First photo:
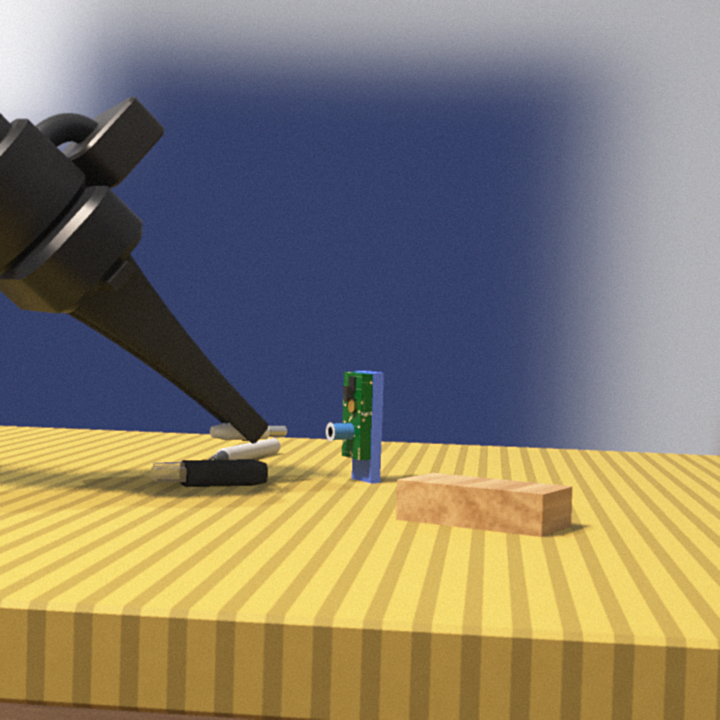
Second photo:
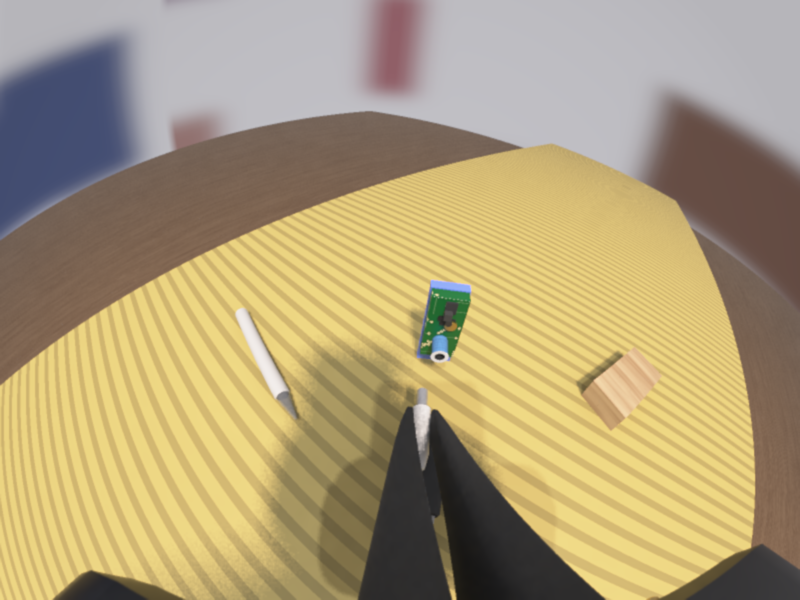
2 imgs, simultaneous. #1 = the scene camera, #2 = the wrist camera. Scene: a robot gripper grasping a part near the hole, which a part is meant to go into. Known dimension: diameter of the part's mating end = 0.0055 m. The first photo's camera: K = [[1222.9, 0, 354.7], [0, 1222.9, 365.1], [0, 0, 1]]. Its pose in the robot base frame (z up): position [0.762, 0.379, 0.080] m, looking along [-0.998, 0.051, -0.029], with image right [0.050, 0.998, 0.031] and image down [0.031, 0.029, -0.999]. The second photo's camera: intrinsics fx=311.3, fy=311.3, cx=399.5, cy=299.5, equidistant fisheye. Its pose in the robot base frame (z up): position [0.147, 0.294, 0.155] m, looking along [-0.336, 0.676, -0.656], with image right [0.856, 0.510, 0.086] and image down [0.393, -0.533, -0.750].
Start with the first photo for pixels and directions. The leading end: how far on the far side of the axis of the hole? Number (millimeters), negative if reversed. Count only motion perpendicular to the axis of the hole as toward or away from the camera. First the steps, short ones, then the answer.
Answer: The first photo: leading end at (285, 431), hole at (330, 431)
The second photo: leading end at (422, 389), hole at (439, 356)
Let g be the gap along the axis, d the offset away from the first photo's camera, and s the offset downward in the first photo
s ≈ -0.8 mm
In the first photo it looks 23.5 mm out along the axis: 0.89 g + 0.46 d = 23.5
In the second photo it looks -8.2 mm across the axis (right is positive): -1.0 d - 0.08 s = -8.2
Solving: g = 22.1 mm, d = 8.3 mm
Final answer: 8.3
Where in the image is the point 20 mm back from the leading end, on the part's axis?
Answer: (250, 431)
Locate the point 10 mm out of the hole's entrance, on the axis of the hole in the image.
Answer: (313, 432)
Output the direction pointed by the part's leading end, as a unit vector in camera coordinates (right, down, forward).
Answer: [0.88, 0.01, 0.48]
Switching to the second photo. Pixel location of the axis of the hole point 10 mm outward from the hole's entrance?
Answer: (439, 371)
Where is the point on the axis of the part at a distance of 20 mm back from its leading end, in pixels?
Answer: (420, 426)
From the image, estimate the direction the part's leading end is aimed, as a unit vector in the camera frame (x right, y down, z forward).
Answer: [0.09, -0.65, 0.75]
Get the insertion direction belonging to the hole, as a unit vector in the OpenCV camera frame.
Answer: [0.09, -0.65, 0.75]
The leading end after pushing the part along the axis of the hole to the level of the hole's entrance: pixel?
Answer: (424, 355)
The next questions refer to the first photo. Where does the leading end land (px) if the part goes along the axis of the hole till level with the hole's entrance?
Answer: (323, 430)
